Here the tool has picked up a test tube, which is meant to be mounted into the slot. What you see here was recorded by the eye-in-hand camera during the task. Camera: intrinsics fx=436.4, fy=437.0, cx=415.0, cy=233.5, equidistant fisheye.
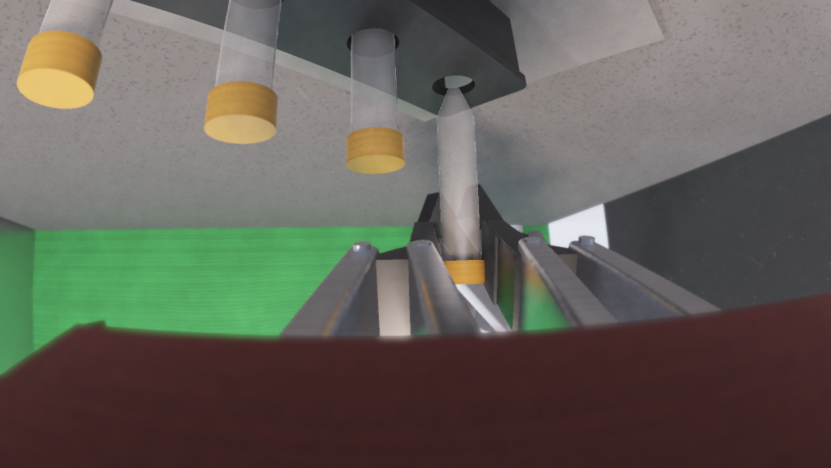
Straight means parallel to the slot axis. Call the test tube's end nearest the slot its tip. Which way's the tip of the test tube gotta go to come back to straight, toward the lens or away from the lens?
Away

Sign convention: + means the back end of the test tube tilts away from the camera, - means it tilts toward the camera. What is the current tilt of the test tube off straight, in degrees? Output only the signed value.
+4

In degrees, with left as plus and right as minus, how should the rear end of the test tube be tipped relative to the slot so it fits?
-2°

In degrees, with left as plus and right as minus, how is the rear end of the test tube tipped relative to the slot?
+2°

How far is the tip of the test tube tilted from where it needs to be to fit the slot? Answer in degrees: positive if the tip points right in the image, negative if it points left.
+2°
